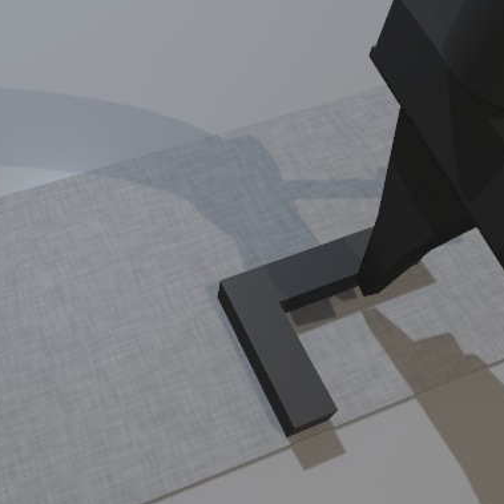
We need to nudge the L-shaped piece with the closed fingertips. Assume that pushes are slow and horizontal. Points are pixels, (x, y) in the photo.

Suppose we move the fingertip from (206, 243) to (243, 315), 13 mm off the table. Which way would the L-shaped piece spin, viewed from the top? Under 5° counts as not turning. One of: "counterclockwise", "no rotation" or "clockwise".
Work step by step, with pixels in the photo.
In the photo, it goes mostly down.
The center of mass is at (310, 303).
The push's line passes left of the center of mass.
Pushing down, left of the center of mass, turns it counterclockwise.
Answer: counterclockwise
